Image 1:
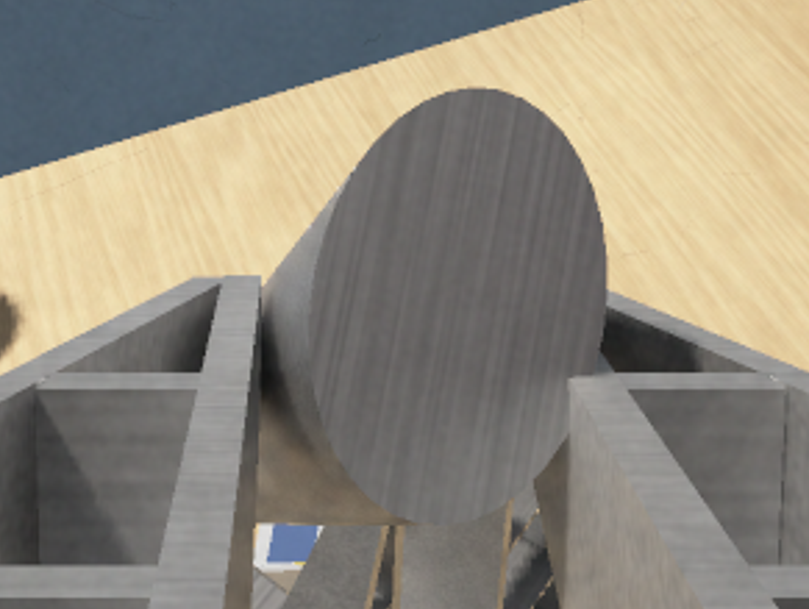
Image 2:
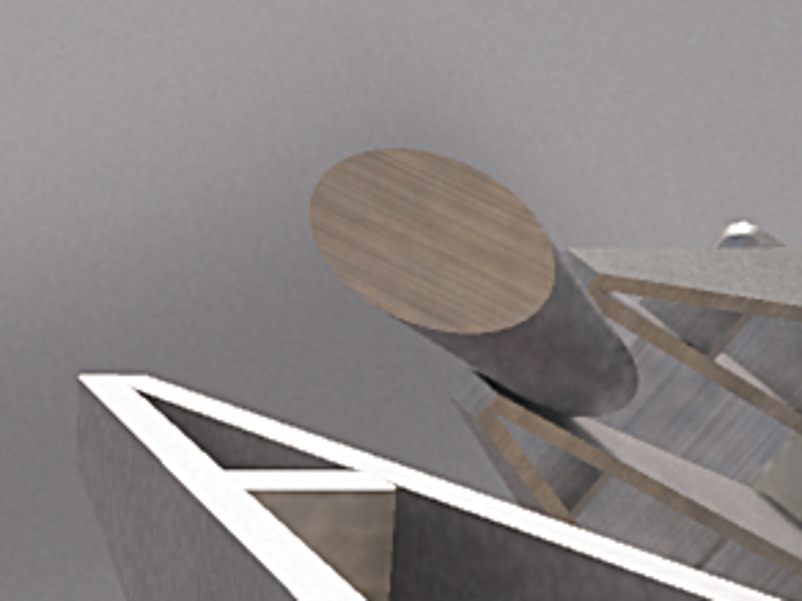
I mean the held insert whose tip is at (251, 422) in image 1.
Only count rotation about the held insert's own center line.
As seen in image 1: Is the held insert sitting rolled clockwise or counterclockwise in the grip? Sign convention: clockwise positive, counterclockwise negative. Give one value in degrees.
12

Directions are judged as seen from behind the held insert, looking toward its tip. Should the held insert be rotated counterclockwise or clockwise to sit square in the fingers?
counterclockwise

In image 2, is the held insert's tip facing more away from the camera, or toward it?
toward

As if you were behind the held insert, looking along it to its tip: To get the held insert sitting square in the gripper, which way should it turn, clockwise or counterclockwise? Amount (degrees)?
12° counterclockwise
